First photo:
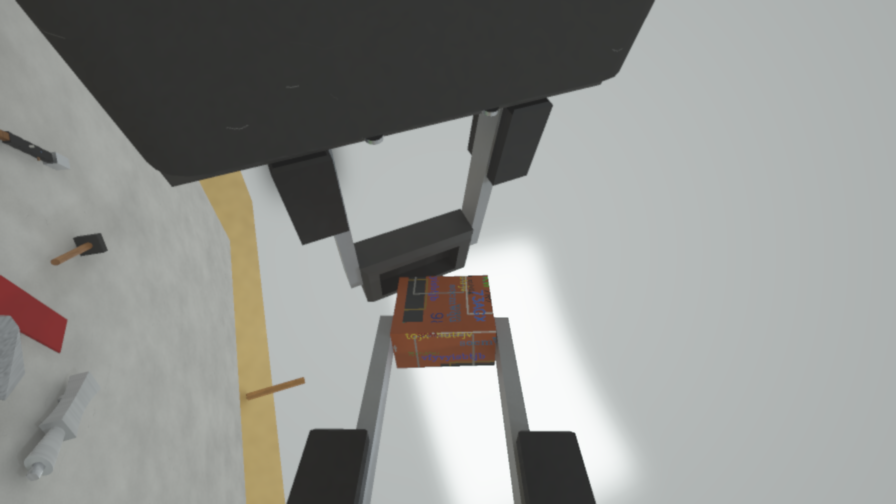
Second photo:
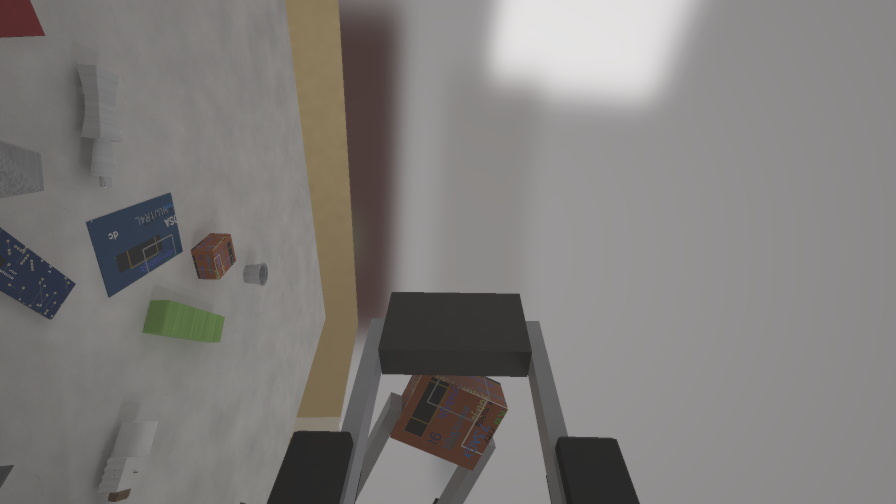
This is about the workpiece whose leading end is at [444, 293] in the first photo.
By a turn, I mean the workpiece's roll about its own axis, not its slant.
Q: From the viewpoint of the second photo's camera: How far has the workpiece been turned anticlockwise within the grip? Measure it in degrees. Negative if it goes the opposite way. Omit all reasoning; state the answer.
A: -3

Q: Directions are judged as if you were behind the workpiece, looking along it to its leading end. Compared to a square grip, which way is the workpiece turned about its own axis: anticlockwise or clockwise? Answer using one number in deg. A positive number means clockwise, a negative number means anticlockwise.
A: -3

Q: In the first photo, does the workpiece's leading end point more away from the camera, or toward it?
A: away
